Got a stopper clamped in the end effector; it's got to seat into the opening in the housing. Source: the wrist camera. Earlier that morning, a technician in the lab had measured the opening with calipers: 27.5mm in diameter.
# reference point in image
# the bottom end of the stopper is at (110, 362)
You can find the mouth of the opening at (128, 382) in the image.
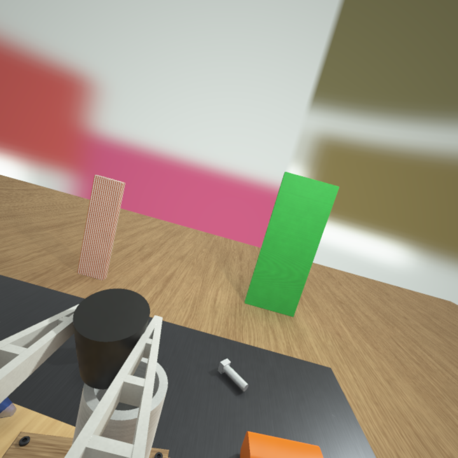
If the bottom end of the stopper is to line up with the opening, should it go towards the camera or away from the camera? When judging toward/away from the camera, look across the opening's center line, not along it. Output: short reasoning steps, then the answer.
Bottom at (110, 362), opening at (128, 382)
Gap along the axis ≈ 4.5 mm
Pushed straight in, it lands at (108, 370)
Its miss has a component of 10.9 px away from the camera
Scale that way ≈ 1.81 px/mm
Offset = 10.9 / 1.81 = 6.0 mm
Final answer: towards

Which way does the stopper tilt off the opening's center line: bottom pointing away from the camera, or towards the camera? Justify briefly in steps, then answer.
Bottom at (110, 362)
30 mm back along its center line: (113, 314)
If it were straight, that would be at (122, 304)
The difference has a component of 9.9 px towards the camera
At about 1.36 px/mm, that's 9.9 / 1.36 = 7.3 mm
Its tail end leans asin(7.3 / 30) = 14° that way, so its bottom points away from the camera
Final answer: away

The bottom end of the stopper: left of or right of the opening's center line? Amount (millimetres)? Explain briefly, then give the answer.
Bottom at (110, 362), opening at (128, 382)
Gap along the axis ≈ 4.5 mm
Pushed straight in, it lands at (108, 370)
Its miss has a component of 22.3 px left
Scale that way ≈ 2.33 px/mm
Offset = 22.3 / 2.33 = 9.6 mm
Final answer: 9.6 mm left

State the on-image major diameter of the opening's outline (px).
66

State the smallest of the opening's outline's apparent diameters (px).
50

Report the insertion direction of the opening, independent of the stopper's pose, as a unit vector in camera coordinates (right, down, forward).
[-0.27, 0.95, 0.17]

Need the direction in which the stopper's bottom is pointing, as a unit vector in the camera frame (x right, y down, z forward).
[-0.25, 0.87, 0.42]
